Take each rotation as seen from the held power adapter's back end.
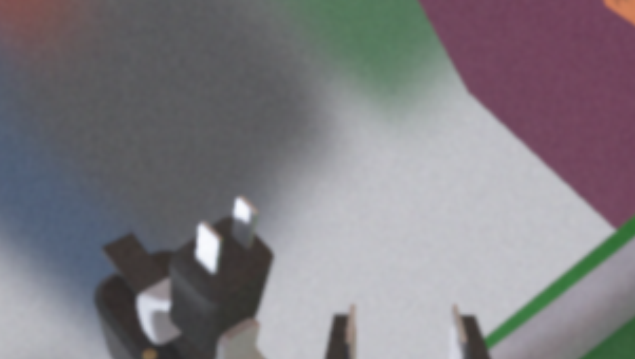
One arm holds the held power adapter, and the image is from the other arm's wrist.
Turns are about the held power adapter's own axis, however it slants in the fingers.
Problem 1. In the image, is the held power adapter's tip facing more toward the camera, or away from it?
toward
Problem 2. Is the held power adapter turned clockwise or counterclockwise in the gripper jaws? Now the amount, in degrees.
clockwise, 8.4°
